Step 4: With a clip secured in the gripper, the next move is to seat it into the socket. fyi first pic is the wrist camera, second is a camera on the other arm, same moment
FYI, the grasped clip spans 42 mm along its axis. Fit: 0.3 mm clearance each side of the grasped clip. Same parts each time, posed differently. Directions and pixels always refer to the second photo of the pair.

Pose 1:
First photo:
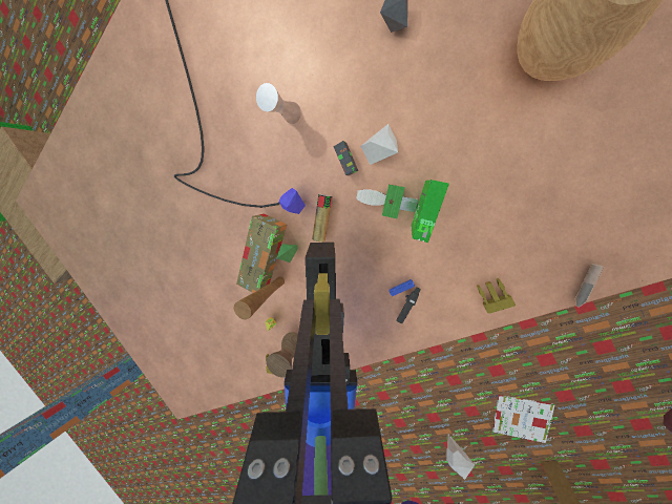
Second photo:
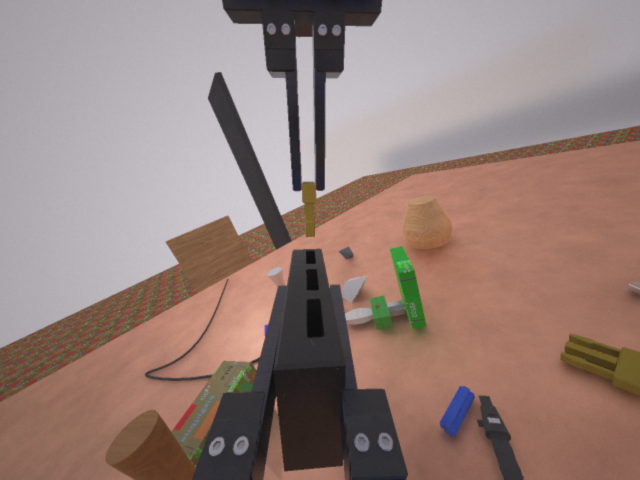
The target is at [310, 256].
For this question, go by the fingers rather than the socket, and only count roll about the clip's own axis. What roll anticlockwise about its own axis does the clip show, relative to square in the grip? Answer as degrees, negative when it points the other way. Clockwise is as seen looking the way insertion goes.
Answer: 0

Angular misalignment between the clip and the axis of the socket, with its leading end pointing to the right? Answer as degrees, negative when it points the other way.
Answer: 0

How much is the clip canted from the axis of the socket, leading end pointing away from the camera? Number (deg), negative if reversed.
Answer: 0

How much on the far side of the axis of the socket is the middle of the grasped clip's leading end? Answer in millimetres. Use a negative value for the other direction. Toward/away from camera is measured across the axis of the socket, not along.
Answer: 0.0
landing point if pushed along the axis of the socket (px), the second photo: [310, 256]
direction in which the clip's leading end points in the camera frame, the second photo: [0.02, 0.95, 0.31]

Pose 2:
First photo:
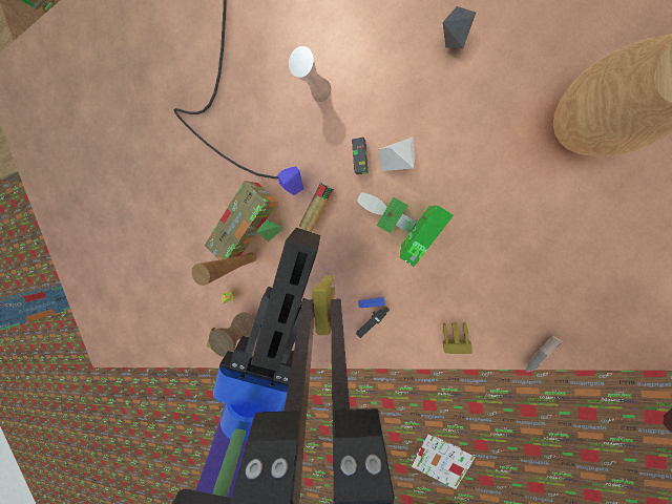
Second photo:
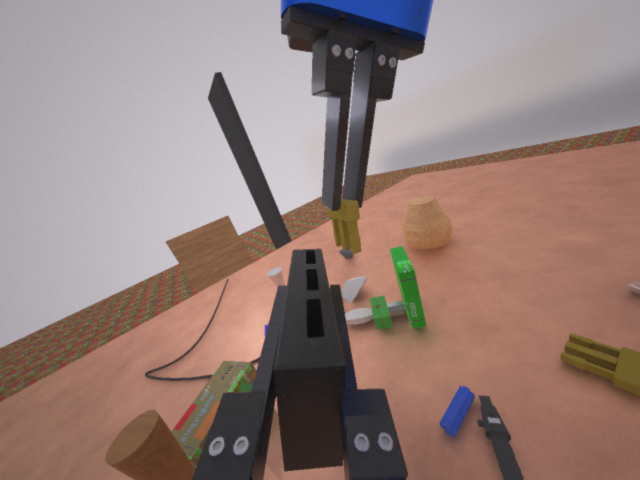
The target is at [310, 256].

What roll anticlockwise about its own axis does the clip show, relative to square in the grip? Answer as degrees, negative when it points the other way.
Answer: 4

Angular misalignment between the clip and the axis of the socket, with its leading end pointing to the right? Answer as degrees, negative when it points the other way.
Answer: 10

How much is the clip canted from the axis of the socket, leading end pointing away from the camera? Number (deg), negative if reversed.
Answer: 2

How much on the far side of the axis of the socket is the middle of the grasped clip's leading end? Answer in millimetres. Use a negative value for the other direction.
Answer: -3.3
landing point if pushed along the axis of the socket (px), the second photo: [347, 258]
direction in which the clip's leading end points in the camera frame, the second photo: [0.19, 0.93, 0.32]
